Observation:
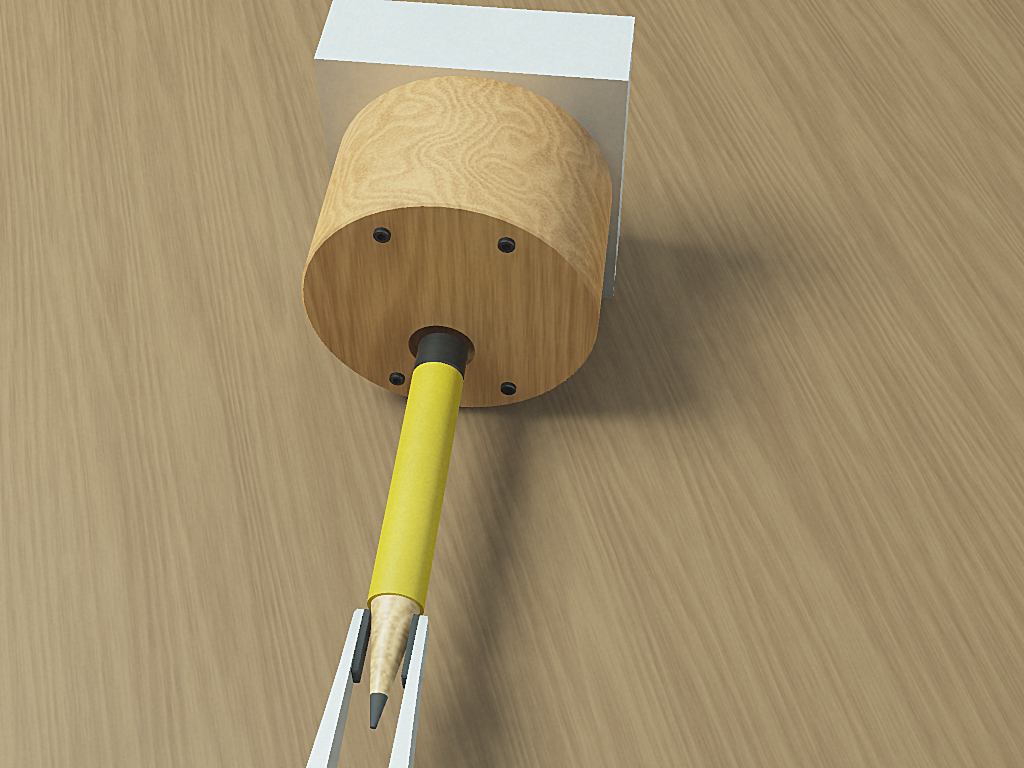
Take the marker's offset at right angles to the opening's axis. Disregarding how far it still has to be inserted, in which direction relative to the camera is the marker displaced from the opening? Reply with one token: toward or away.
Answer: toward
